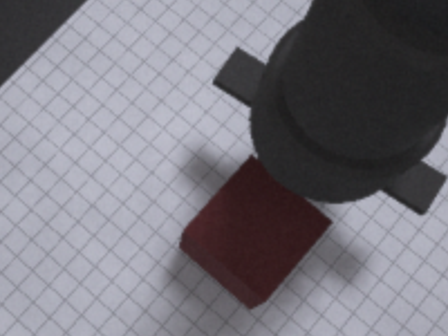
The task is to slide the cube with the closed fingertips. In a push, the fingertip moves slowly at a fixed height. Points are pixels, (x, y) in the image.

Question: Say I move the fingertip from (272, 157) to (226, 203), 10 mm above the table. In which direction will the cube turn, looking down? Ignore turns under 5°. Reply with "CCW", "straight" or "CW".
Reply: CCW
